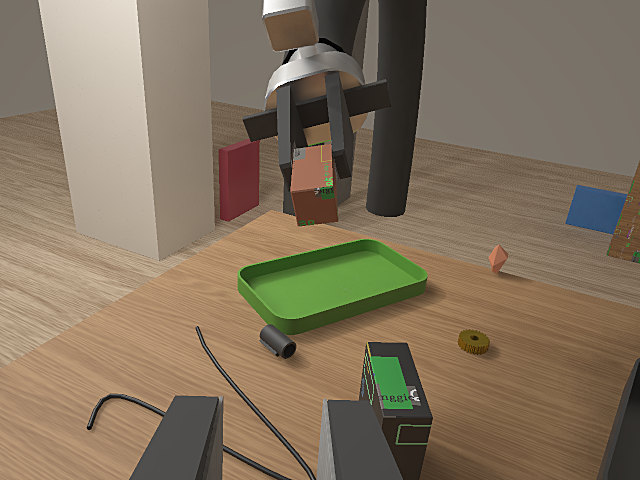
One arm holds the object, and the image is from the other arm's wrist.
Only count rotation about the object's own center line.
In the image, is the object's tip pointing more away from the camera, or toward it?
Toward
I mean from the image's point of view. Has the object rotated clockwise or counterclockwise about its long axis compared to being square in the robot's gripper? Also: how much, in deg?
Clockwise, 6 deg
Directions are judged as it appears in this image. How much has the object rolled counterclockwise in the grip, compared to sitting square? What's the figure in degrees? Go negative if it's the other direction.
-6
